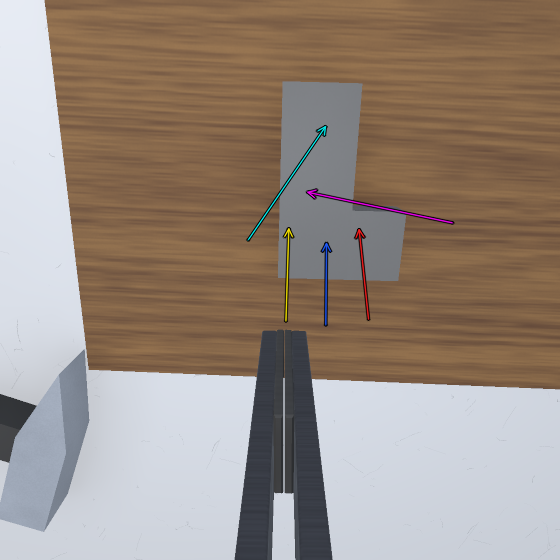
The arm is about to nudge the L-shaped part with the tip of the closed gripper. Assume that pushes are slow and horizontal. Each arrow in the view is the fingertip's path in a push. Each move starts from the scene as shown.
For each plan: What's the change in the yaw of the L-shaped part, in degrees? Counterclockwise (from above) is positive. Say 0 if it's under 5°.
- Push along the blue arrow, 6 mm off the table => 0
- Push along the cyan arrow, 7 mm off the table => -20
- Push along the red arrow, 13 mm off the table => 11
